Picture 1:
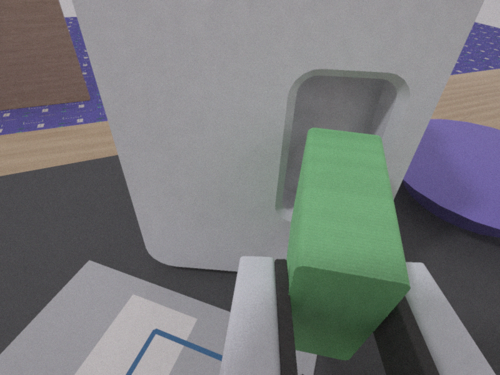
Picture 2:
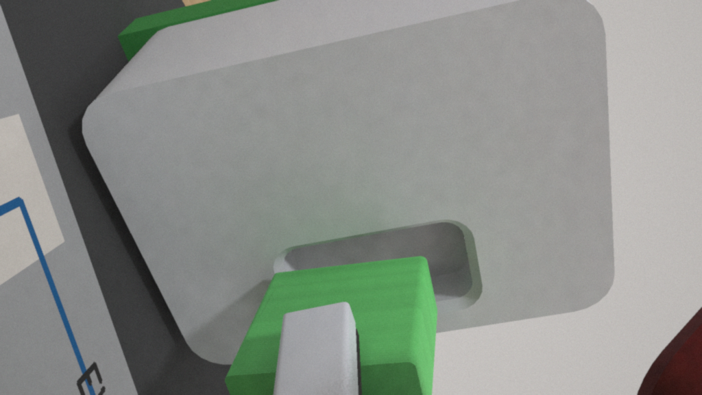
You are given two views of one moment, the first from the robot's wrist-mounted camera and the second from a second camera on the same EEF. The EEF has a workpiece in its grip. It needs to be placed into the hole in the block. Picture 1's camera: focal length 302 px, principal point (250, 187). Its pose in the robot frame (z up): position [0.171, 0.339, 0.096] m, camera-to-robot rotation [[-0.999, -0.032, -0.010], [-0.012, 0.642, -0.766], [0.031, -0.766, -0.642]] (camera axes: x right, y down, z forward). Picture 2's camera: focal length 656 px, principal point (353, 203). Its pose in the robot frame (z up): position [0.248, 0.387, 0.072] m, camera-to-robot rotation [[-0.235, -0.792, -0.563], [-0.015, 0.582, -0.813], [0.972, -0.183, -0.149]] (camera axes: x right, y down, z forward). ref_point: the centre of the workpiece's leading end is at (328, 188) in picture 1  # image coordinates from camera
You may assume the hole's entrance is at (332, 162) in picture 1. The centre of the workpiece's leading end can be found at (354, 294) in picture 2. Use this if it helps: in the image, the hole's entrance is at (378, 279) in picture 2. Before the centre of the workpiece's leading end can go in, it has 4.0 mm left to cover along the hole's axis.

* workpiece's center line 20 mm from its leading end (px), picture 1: (328, 258)
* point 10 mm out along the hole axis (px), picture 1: (338, 187)
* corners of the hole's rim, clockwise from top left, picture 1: (299, 77), (406, 83), (355, 222), (280, 216)
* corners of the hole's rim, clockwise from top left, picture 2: (277, 256), (461, 224), (476, 301), (304, 328)
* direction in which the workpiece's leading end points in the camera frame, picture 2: [0.15, -0.45, 0.88]
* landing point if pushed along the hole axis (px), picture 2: (355, 282)
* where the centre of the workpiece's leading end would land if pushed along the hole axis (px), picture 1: (326, 178)
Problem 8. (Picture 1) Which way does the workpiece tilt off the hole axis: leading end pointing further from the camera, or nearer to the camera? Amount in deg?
3° nearer
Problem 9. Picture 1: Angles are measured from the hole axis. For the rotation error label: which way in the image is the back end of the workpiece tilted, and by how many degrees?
Left, 8°
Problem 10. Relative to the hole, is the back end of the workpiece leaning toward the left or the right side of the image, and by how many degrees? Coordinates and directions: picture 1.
Toward the left side, 8 degrees
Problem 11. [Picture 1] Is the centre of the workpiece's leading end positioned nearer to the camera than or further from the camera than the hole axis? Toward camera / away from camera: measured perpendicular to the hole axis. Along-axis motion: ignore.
further
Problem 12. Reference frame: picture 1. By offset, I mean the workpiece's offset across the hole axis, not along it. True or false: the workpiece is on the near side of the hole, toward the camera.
False
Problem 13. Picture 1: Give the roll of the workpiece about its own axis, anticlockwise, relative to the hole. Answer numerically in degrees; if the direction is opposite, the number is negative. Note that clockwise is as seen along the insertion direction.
0
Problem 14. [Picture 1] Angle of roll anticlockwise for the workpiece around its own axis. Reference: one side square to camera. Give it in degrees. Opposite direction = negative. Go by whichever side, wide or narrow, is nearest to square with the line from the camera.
-11
